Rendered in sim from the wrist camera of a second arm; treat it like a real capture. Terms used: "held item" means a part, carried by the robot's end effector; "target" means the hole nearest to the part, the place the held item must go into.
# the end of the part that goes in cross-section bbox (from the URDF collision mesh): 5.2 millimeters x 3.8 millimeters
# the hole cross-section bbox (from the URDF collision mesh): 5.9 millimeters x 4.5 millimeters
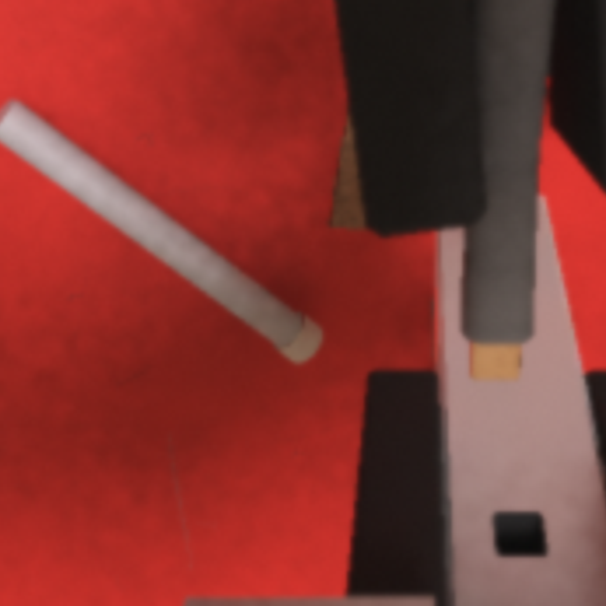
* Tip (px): (493, 362)
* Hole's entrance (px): (519, 533)
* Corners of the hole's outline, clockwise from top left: (491, 511), (542, 511), (549, 557), (495, 557)
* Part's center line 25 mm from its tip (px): (508, 40)
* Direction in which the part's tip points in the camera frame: [0.00, 0.83, 0.56]
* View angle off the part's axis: 57°
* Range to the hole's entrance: 9.9 cm
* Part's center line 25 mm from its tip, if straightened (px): (508, 40)
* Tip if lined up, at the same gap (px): (531, 361)
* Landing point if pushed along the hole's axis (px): (486, 534)
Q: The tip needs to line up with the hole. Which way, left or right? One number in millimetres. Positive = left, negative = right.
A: -3
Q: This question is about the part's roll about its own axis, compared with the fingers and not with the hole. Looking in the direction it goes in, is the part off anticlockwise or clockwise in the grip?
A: clockwise
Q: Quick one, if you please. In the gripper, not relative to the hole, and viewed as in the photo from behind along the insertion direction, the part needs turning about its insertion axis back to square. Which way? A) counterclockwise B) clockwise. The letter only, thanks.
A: A
